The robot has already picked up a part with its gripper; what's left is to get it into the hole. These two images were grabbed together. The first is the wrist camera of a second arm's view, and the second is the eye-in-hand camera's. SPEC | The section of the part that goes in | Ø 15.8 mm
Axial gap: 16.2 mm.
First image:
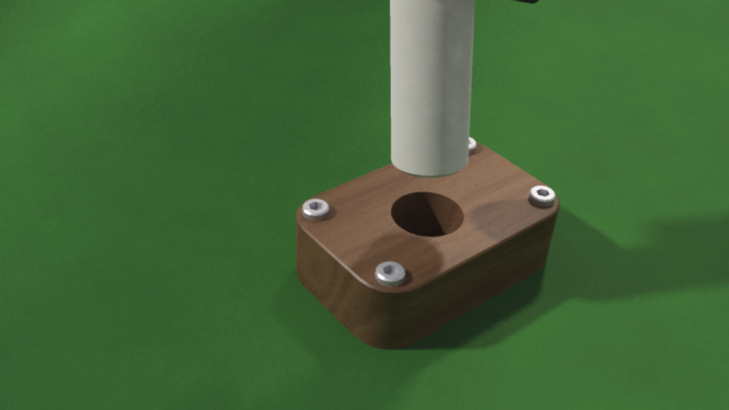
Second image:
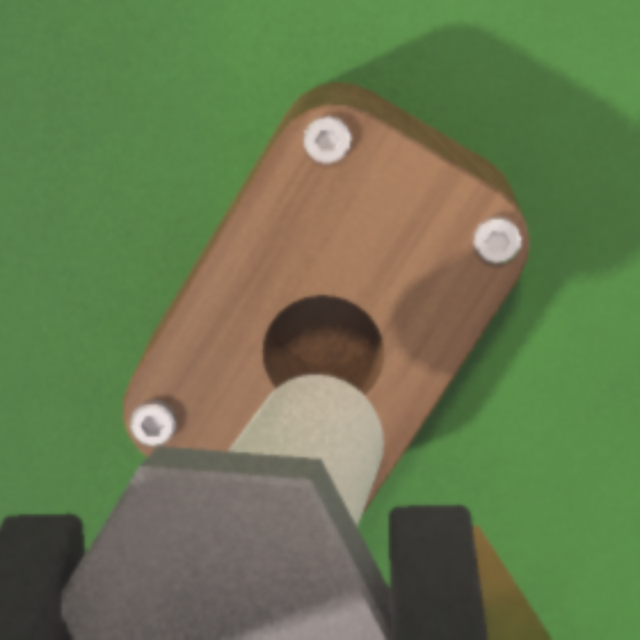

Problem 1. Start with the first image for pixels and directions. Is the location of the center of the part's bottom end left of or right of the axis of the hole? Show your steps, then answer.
Tip at (429, 163), hole at (427, 213)
Gap along the axis ≈ 16.2 mm
Pushed straight in, it lands at (422, 224)
Its miss has a component of 3.5 px left
Scale that way ≈ 4.56 px/mm
Offset = 3.5 / 4.56 = 0.8 mm
Answer: Left
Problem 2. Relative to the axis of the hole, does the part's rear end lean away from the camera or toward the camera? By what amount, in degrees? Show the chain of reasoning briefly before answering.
If it were straight, the part would be seen about 56° from end-on
It's seen about 65° from end-on
Its rear end leans 65 - 56 = 9° away from the camera, so its tip points toward the camera
Answer: Away, 9°
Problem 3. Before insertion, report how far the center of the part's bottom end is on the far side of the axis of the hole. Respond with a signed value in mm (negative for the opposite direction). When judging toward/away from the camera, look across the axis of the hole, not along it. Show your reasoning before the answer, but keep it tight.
The first image: tip at (429, 163), hole at (427, 213)
The second image: tip at (319, 437), hole at (323, 353)
Let g be the gap along the axis, d the offset away from the first image's camera, and s the offset to the right in the first image
s ≈ -0.8 mm
In the first image it looks 10.4 mm out along the axis: 0.79 g + 0.61 d = 10.4
In the second image it looks 9.9 mm out along the axis: 0.38 g - 0.88 d - 0.3 s = 9.9
Solving: g = 16.2 mm, d = -4.0 mm
Answer: -4.0
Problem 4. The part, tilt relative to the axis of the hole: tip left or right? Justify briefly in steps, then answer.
Tip at (429, 163)
30 mm back along its center line: (432, 18)
If it were straight, that would be at (445, 28)
The difference has a component of 14.7 px left
At about 5.39 px/mm, that's 14.7 / 5.39 = 2.7 mm
Its rear end leans asin(2.7 / 30) = 5° that way, so its tip points right
Answer: Right
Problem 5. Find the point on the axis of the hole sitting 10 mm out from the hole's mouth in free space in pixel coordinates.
(431, 176)
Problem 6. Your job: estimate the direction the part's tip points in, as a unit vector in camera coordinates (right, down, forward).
[0.02, 0.89, 0.46]
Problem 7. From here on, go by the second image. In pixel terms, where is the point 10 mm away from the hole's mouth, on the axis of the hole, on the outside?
(320, 384)
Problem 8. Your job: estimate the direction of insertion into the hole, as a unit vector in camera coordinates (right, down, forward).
[0.02, -0.18, 0.98]
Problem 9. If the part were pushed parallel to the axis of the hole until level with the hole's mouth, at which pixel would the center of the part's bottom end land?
(324, 382)
